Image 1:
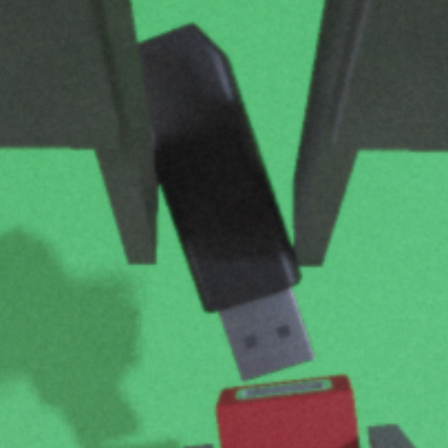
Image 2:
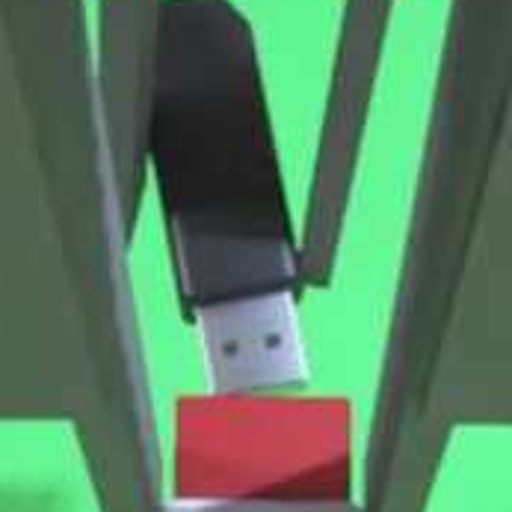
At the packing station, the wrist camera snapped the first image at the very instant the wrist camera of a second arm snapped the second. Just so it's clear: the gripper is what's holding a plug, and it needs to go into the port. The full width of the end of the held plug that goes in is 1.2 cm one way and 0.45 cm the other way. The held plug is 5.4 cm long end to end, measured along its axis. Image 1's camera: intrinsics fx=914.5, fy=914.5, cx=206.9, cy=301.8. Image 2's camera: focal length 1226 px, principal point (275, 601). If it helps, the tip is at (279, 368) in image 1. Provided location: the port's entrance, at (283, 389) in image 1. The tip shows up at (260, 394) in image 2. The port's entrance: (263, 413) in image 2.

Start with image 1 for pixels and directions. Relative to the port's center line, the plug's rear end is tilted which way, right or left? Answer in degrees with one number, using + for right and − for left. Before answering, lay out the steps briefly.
Tip at (279, 368)
50 mm back along its center line: (173, 59)
If it were straight, that would be at (236, 44)
The difference has a component of 64.7 px left
At about 6.63 px/mm, that's 64.7 / 6.63 = 9.8 mm
Its rear end leans asin(9.8 / 50) = 11° that way, so its tip points right
So: -11
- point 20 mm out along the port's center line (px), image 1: (267, 261)
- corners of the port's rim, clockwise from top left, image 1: (244, 390), (323, 381), (324, 388), (243, 397)
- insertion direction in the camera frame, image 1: [0.14, 0.98, 0.11]
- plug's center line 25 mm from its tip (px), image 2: (224, 209)
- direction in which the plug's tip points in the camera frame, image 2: [0.19, 0.97, -0.16]
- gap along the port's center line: 3.0 mm
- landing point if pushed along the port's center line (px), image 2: (260, 418)
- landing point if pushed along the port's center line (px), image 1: (281, 386)
